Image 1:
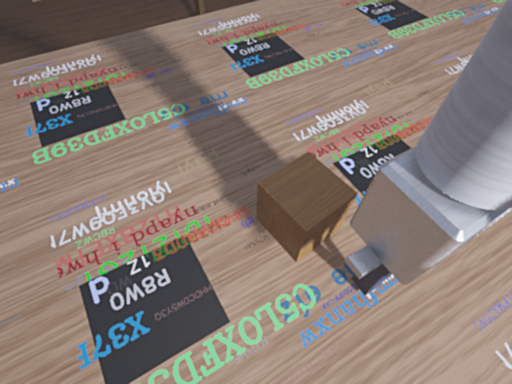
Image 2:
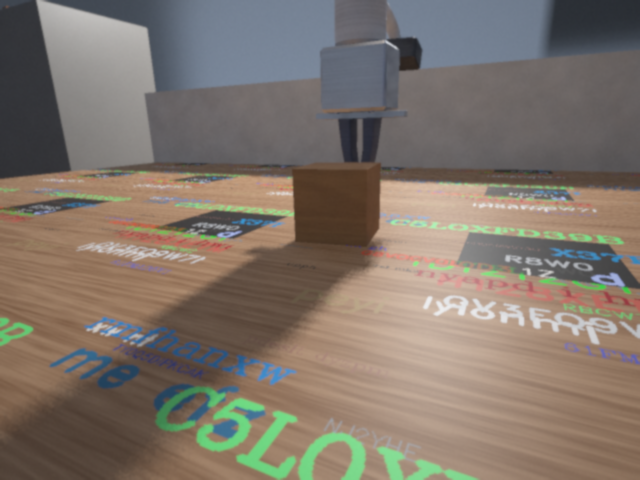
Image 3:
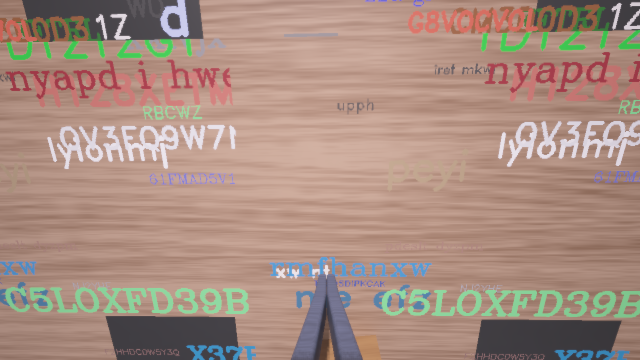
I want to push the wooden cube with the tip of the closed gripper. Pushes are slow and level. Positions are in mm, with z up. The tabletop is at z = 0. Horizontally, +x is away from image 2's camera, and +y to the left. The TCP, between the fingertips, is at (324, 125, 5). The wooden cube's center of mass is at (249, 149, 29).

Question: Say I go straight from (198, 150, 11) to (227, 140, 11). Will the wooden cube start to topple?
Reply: No.

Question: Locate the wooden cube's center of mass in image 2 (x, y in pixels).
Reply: (339, 201)
